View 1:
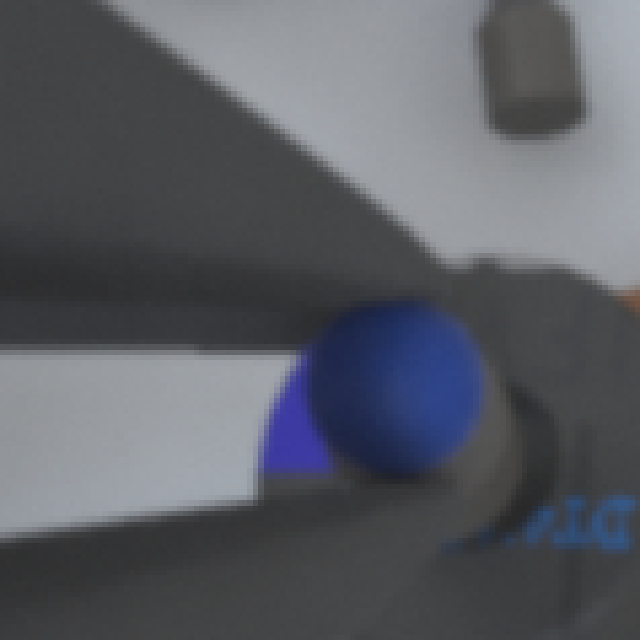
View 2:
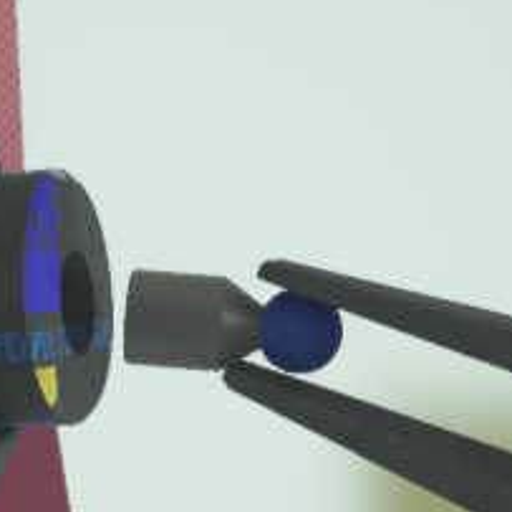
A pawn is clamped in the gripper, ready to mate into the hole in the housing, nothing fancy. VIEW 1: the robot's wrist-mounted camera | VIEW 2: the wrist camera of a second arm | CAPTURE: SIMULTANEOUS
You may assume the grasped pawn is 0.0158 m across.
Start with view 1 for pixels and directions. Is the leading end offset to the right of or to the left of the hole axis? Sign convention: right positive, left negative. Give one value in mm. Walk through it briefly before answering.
Leading end at (436, 457), hole at (469, 462)
Gap along the axis ≈ 8.8 mm
Pushed straight in, it lands at (462, 490)
Its miss has a component of 5.5 px left
Scale that way ≈ 10.24 px/mm
Offset = 5.5 / 10.24 = 0.5 mm
Answer: -0.5

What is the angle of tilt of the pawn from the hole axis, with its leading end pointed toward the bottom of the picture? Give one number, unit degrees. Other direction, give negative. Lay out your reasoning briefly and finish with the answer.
Leading end at (436, 457)
30 mm back along its center line: (391, 380)
If it were straight, that would be at (328, 324)
The difference has a component of 55.9 px toward the bottom of the picture
At about 11.71 px/mm, that's 55.9 / 11.71 = 4.8 mm
Its rear end leans asin(4.8 / 30) = 9° that way, so its leading end points toward the top of the picture
Answer: -9

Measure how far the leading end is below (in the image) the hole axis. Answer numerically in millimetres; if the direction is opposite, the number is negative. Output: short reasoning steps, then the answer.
Leading end at (436, 457), hole at (469, 462)
Gap along the axis ≈ 8.8 mm
Pushed straight in, it lands at (462, 490)
Its miss has a component of 27.7 px toward the bottom of the picture
Scale that way ≈ 9.9 px/mm
Offset = 27.7 / 9.9 = 2.8 mm
Answer: 2.8

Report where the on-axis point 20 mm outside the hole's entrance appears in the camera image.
(407, 382)

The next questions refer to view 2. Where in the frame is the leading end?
(128, 316)

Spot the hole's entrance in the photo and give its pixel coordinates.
(78, 302)

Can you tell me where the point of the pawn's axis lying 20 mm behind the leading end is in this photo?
(249, 326)

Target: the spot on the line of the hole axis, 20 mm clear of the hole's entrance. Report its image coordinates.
(194, 294)

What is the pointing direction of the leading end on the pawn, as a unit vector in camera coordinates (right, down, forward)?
[-0.99, -0.09, 0.07]

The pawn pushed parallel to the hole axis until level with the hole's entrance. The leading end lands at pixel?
(78, 319)
